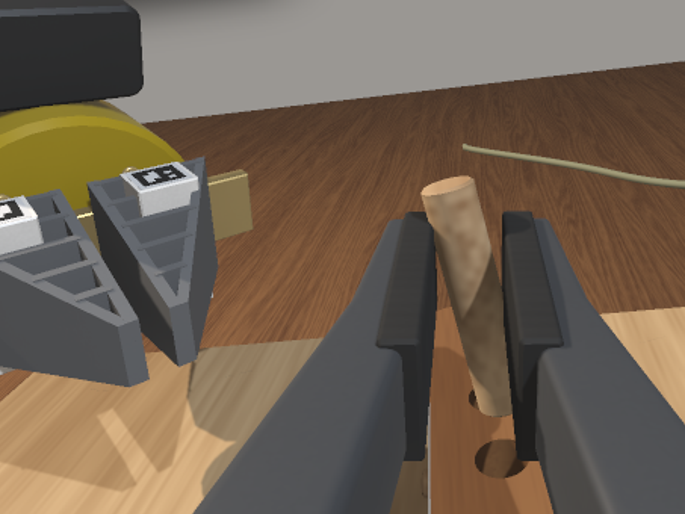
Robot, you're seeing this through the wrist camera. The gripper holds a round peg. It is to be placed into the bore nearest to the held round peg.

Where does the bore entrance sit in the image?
[502, 457]
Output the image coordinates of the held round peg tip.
[504, 403]
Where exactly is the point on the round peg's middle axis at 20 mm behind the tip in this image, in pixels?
[475, 292]
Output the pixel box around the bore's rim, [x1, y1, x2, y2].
[474, 438, 529, 478]
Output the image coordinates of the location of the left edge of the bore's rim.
[474, 461]
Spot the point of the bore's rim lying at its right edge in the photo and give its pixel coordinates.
[529, 454]
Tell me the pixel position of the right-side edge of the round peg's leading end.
[526, 398]
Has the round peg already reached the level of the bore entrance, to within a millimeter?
no
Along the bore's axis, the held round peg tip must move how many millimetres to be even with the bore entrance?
7.8 mm
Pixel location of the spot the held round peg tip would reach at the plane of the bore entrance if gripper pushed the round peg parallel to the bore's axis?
[509, 442]
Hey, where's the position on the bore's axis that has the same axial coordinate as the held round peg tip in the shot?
[497, 418]
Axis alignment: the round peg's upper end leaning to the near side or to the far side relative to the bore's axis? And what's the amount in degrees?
6° to the far side
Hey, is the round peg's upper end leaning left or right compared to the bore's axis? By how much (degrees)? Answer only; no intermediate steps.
7° left
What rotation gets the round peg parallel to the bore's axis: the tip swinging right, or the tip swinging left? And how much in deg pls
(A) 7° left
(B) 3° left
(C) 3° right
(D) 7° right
A
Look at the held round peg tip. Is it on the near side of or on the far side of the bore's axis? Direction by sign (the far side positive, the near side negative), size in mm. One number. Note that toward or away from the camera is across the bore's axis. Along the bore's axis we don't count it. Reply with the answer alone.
3.5
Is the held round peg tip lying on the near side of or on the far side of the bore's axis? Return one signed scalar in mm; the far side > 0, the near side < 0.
3.5
